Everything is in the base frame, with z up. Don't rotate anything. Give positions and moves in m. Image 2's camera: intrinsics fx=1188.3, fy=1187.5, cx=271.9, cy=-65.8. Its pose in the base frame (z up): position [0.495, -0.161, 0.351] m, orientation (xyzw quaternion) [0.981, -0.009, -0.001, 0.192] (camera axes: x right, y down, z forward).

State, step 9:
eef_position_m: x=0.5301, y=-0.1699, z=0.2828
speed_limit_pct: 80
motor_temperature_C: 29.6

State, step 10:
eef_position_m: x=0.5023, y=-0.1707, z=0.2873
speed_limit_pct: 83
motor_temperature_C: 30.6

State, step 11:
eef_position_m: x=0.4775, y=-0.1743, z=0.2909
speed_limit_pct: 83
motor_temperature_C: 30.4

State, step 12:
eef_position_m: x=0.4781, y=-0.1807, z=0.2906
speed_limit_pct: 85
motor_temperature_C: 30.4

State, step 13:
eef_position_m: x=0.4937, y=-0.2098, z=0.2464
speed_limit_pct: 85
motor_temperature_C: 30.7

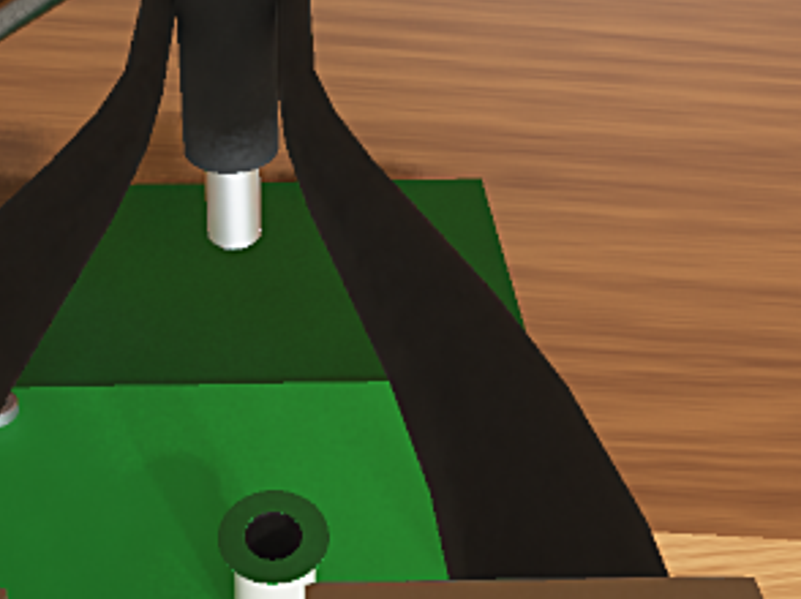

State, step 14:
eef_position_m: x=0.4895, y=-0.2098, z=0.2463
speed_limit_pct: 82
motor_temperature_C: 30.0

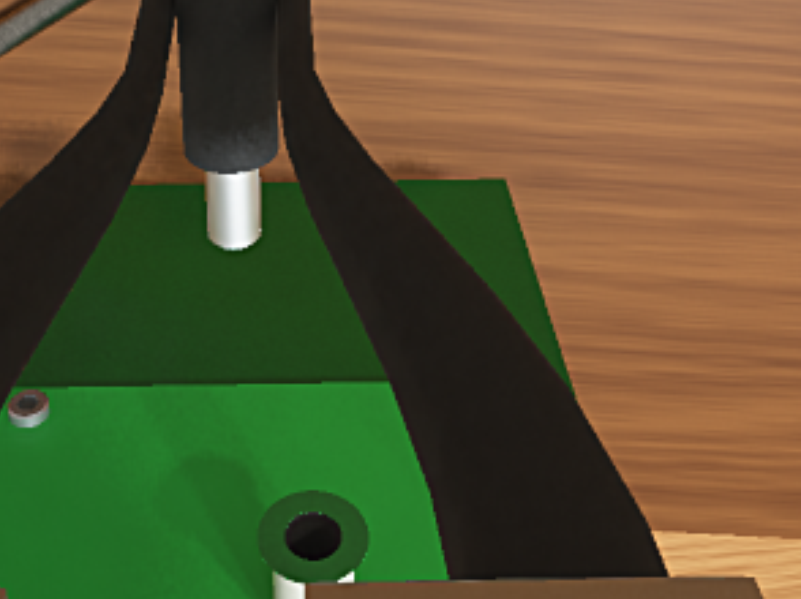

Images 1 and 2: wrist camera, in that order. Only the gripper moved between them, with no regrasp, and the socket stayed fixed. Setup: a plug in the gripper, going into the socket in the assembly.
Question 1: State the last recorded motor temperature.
30.0 C

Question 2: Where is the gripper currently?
x=0.4895, y=-0.2098, z=0.2463

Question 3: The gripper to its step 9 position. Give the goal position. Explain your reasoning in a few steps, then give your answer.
Now at x=0.4895, y=-0.2098, z=0.2463
Move by x=0.0406, y=0.0399, z=0.0365
x: 0.4895 + 0.0406 = 0.5301
y: -0.2098 + 0.0399 = -0.1699
z: 0.2463 + 0.0365 = 0.2828
So: x=0.5301, y=-0.1699, z=0.2828

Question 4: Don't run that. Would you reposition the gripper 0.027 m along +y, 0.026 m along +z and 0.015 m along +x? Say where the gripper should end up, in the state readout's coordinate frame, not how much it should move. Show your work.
Now at x=0.4895, y=-0.2098, z=0.2463
Move by x=0.0150, y=0.0270, z=0.0260
x: 0.4895 + 0.0150 = 0.5045
y: -0.2098 + 0.0270 = -0.1828
z: 0.2463 + 0.0260 = 0.2723
So: x=0.5045, y=-0.1828, z=0.2723
